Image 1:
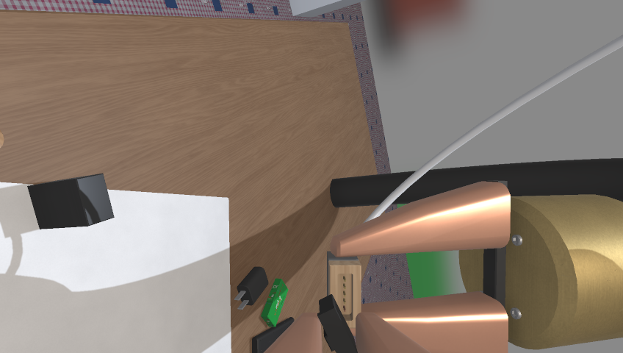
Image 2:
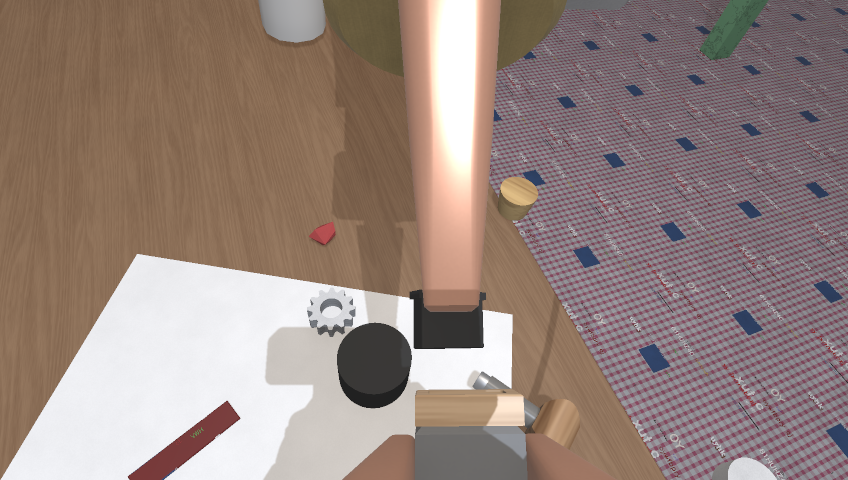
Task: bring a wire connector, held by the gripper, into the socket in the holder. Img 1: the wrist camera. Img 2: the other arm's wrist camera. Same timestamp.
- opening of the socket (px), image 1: (345, 297)
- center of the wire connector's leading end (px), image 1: (336, 318)
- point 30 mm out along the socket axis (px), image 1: (354, 335)
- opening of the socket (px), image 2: (466, 391)
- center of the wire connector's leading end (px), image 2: (449, 348)
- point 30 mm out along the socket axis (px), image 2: (463, 269)
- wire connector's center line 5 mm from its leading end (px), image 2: (448, 328)
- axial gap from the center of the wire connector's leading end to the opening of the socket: 10.3 mm
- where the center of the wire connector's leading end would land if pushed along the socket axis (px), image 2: (449, 390)
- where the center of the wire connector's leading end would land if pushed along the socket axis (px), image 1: (334, 307)
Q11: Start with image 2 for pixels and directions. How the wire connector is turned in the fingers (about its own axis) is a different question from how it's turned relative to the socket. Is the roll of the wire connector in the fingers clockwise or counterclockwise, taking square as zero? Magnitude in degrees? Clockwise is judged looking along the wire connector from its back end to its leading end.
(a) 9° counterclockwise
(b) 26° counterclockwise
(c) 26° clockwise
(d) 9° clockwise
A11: b
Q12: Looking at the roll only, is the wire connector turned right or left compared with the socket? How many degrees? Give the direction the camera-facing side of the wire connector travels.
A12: right, 26°
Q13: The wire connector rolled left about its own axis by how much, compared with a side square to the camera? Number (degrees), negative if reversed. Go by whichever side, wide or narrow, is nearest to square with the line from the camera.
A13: -29
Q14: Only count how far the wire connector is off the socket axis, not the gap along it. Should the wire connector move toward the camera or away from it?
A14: toward
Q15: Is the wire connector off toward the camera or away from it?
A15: away
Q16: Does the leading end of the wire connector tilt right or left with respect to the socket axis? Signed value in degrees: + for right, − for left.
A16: 0
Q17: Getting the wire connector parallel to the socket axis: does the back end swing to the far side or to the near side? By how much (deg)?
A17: 0°
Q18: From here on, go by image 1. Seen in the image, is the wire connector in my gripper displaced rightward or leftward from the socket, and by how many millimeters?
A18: Leftward, 4.9 mm
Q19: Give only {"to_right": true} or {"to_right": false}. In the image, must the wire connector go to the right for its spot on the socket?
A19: {"to_right": true}
